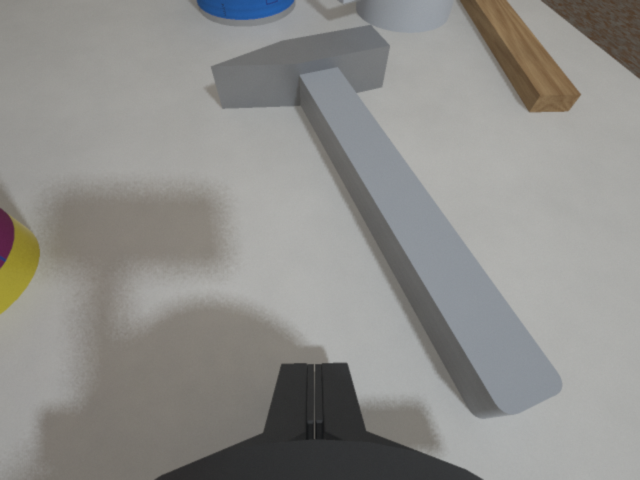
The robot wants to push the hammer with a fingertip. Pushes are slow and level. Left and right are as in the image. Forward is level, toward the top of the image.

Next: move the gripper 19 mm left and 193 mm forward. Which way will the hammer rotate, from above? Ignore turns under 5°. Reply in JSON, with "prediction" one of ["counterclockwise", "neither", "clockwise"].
{"prediction": "clockwise"}

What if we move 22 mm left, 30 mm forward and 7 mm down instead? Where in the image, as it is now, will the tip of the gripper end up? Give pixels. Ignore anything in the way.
(261, 305)

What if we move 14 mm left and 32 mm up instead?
(261, 360)
